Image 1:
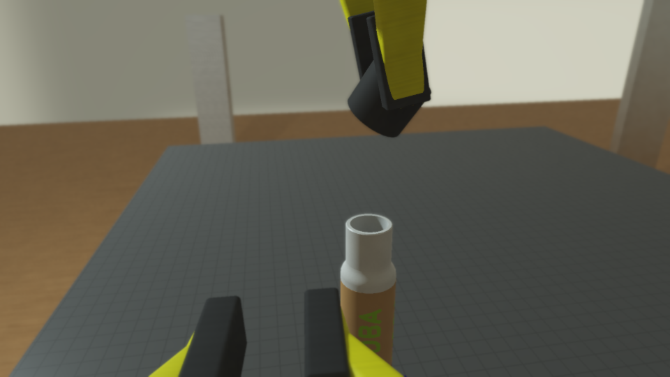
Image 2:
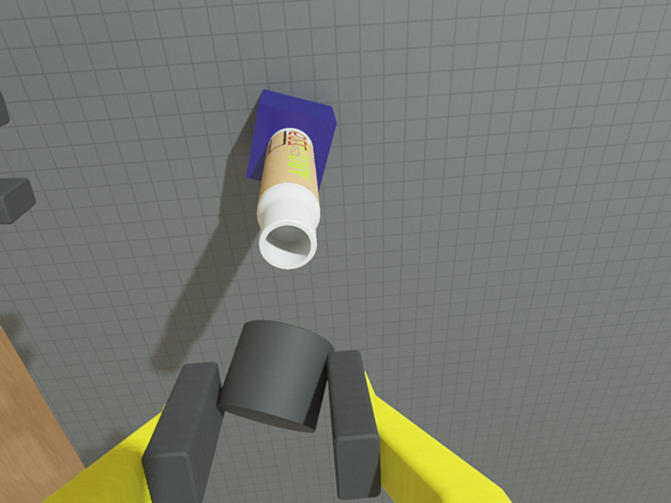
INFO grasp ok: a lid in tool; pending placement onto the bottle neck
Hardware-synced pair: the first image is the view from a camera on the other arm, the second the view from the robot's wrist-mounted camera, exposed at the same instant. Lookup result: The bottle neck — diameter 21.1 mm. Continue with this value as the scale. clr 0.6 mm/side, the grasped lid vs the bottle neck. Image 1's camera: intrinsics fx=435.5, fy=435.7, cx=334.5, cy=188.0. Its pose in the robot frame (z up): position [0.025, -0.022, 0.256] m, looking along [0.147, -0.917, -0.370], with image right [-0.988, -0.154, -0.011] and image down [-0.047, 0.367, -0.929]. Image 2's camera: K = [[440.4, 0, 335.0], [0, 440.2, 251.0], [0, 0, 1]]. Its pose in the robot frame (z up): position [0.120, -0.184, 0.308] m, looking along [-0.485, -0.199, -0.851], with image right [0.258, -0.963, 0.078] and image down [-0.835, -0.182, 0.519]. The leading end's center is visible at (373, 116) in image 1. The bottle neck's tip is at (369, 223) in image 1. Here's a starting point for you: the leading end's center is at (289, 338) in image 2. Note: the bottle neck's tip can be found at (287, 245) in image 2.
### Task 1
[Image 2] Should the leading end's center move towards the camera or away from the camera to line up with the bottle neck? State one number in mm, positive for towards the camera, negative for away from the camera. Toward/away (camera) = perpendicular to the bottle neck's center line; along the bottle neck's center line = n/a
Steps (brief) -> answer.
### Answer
Image 2: leading end at (289, 338), bottle neck at (287, 245)
Image 1: leading end at (373, 116), bottle neck at (369, 223)
Let g be the gap along the axis, d the offset away from image 2's camera, and s the offset to the right in image 2
s ≈ 1.0 mm
In image 2 it looks 25.5 mm out along the axis: 0.51 g + 0.86 d - 0.01 s = 25.5
In image 1 it looks 43.9 mm out along the axis: 0.9 g + 0.05 d + 0.44 s = 43.9
Solving: g = 48.2 mm, d = 1.1 mm
Answer: 1.1
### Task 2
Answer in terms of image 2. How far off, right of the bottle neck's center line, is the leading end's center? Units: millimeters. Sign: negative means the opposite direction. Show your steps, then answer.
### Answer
Leading end at (289, 338), bottle neck at (287, 245)
Gap along the axis ≈ 48.4 mm
Pushed straight on, it lands at (290, 248)
Its miss has a component of 2.8 px right
Scale that way ≈ 2.73 px/mm
Offset = 2.8 / 2.73 = 1.0 mm
Answer: 1.0
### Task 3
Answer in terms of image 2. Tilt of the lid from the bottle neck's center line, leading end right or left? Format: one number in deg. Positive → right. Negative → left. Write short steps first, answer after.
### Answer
Leading end at (289, 338)
20 mm back along its center line: (267, 412)
If it were straight, that would be at (288, 396)
The difference has a component of 20.7 px left
At about 4.11 px/mm, that's 20.7 / 4.11 = 5.0 mm
Its rear end leans asin(5.0 / 20) = 14° that way, so its leading end points right
Answer: 14
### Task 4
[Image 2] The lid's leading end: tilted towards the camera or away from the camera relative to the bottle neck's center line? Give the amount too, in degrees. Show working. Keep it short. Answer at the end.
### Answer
If it were straight, the lid would be seen about 42° from end-on
It's seen about 74° from end-on
Its rear end leans 74 - 42 = 32° away from the camera, so its leading end points towards the camera
Answer: towards, 32°
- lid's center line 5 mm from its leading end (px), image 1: (380, 107)
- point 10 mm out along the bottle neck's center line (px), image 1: (369, 203)
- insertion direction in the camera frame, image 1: [0.01, 0.93, 0.37]
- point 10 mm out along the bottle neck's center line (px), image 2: (287, 260)
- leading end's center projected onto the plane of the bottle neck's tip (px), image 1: (371, 222)
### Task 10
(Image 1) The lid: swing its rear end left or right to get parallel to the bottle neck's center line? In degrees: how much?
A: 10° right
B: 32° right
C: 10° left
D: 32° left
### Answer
D
